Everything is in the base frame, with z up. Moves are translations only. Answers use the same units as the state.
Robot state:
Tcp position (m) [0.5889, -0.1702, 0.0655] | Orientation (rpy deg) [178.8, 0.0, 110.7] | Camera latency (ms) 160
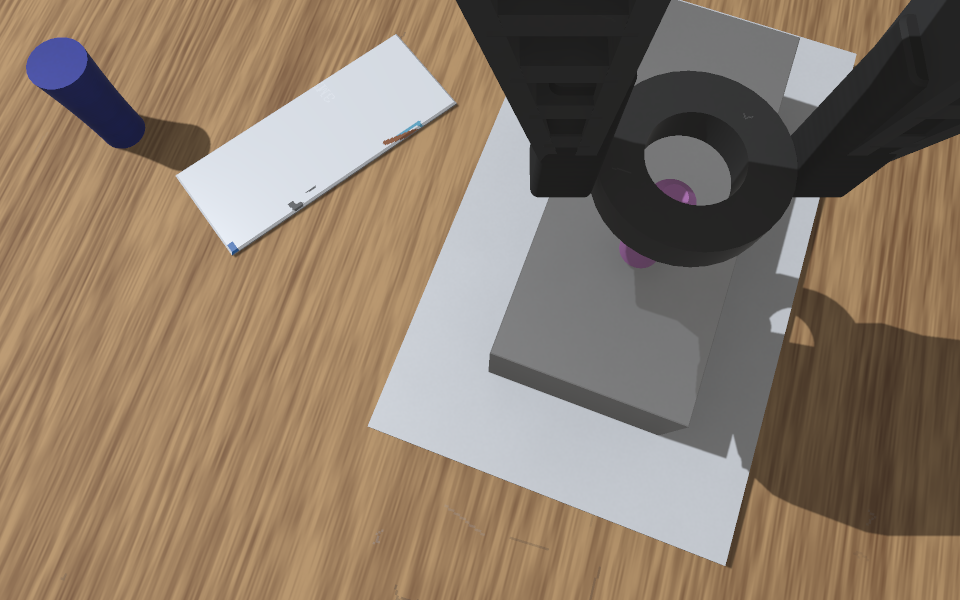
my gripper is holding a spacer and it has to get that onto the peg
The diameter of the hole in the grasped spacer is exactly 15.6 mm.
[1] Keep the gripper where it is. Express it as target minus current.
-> [0.0000, 0.0000, 0.0000]
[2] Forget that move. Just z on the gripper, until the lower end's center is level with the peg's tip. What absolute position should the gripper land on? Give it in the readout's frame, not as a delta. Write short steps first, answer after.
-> Now at [0.5889, -0.1702, 0.0655]
Move by [0.0000, 0.0000, -0.0073]
x: 0.5889 + 0.0000 = 0.5889
y: -0.1702 + 0.0000 = -0.1702
z: 0.0655 - 0.0073 = 0.0582
=> [0.5889, -0.1702, 0.0582]
